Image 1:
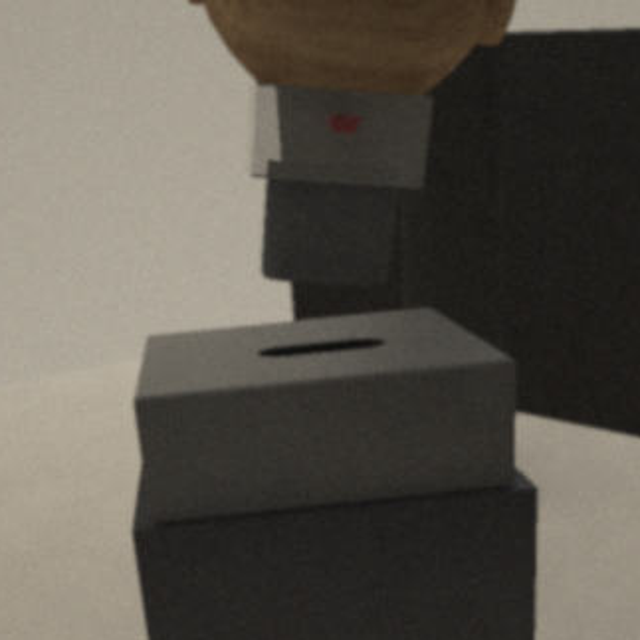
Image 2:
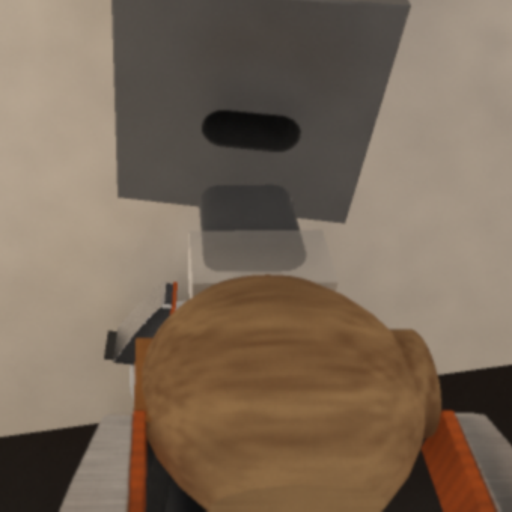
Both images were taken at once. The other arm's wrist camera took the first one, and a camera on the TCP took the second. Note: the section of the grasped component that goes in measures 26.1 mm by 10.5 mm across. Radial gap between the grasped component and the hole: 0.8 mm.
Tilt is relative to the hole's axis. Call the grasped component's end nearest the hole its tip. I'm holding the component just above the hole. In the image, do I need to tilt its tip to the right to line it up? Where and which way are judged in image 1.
Yes

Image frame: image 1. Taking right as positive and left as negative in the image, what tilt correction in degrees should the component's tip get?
9°

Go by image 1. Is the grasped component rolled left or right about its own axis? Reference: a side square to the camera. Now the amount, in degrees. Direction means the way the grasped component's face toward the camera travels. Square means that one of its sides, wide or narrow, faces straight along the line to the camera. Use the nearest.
Right, 9°

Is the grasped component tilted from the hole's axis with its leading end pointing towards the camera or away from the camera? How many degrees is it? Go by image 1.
Away, 1°

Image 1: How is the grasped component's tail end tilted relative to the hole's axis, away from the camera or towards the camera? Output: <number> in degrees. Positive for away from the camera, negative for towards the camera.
-1

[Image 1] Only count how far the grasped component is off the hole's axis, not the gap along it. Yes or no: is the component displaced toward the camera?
Yes

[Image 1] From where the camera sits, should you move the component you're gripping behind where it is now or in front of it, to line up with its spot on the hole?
Behind

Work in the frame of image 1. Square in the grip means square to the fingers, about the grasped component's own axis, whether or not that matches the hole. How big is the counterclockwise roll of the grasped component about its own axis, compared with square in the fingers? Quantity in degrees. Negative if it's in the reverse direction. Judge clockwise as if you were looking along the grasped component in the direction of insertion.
0

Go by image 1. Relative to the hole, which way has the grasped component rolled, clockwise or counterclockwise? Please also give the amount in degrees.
Counterclockwise, 2°
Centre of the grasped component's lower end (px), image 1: (323, 280)
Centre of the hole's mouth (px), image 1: (321, 347)
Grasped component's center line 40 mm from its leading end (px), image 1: (342, 62)
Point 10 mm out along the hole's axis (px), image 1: (318, 301)
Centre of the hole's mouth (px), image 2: (250, 131)
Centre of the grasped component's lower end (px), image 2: (244, 198)
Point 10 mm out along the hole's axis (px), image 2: (250, 151)
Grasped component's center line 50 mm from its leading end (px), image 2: (272, 358)
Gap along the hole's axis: 15.8 mm
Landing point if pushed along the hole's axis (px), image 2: (245, 163)
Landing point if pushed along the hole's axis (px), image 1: (328, 357)
